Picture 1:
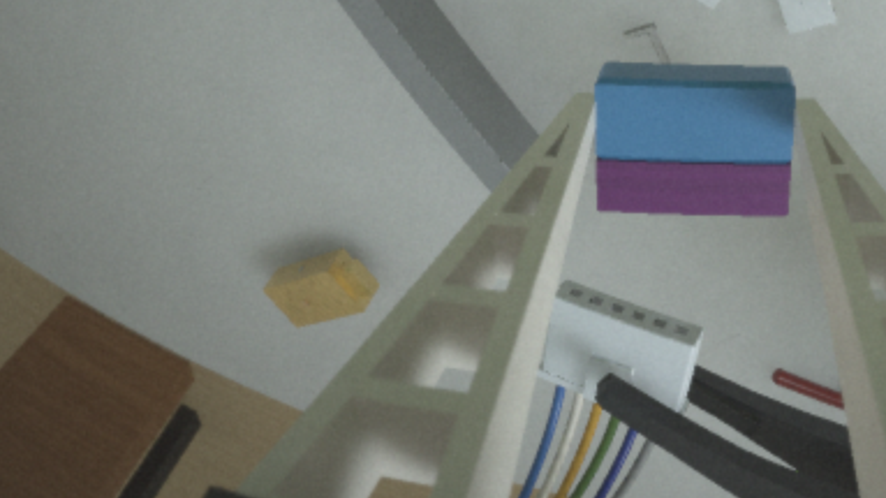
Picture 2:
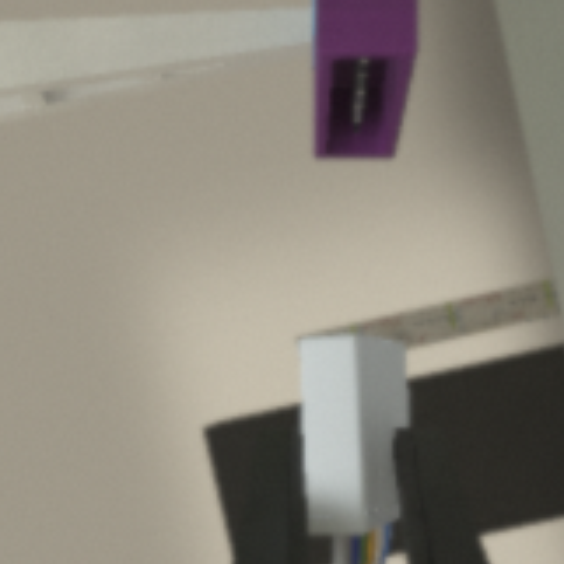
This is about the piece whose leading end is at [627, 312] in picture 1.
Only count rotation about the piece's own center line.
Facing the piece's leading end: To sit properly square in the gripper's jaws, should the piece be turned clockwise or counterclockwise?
Counterclockwise
